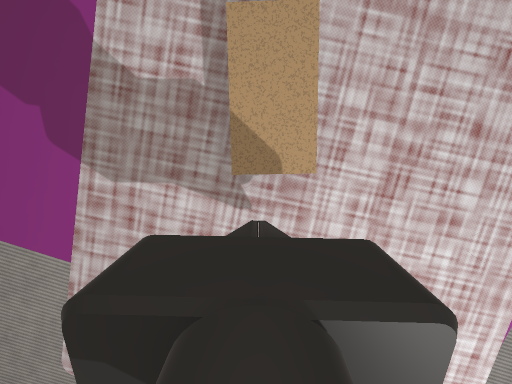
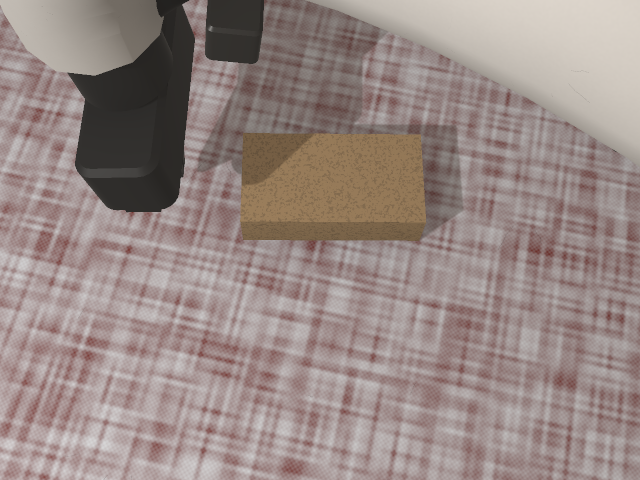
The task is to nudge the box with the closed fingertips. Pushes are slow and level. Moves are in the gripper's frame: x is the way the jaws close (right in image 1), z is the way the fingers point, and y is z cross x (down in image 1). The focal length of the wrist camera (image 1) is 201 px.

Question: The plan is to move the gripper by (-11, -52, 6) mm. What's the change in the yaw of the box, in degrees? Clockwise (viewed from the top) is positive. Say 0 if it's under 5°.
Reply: 6
